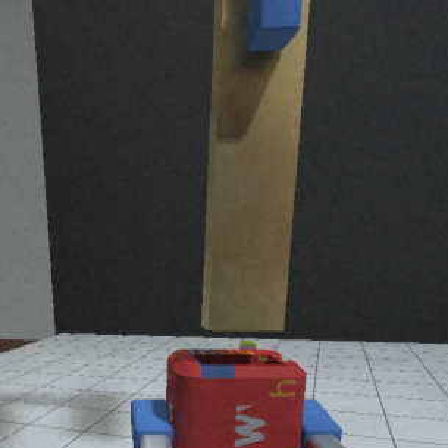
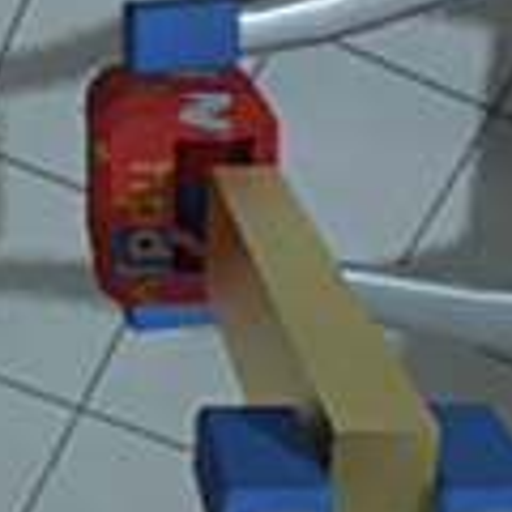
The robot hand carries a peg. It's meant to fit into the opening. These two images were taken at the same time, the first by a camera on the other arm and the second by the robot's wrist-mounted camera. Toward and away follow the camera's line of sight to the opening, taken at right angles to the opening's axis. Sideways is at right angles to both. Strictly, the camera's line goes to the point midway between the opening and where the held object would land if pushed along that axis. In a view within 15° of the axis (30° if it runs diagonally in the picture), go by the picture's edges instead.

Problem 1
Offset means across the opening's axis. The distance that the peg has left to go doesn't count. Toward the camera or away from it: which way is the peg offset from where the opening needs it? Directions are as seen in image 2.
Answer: Away
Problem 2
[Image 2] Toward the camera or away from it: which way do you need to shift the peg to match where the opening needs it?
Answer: Toward
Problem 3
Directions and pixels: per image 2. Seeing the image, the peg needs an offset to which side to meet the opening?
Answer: The left
